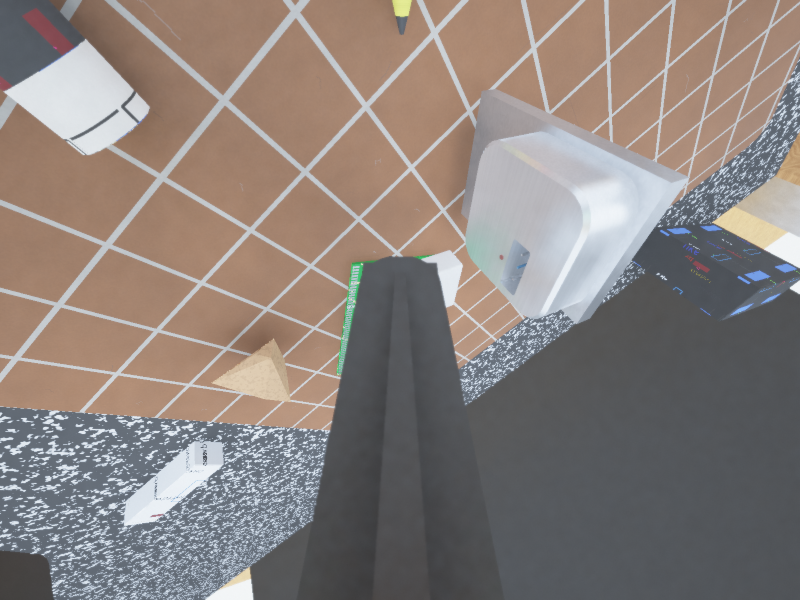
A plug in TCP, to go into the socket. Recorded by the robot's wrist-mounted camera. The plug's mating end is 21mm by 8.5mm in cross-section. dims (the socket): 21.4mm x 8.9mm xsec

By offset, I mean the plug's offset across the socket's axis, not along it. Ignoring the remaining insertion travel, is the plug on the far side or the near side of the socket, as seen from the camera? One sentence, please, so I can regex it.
It is on the far side.

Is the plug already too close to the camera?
No

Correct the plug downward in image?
Yes

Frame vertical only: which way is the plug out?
Toward the top

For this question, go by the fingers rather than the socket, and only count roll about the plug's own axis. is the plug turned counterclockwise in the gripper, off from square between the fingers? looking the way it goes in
no

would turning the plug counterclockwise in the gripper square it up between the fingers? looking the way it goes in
yes

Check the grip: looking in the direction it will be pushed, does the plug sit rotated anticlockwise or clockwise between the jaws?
It sits rotated clockwise between the jaws.

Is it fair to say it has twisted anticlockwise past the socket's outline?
No

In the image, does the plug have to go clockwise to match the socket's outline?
No.

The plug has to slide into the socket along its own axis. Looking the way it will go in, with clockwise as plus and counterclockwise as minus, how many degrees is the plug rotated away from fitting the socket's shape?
+2°
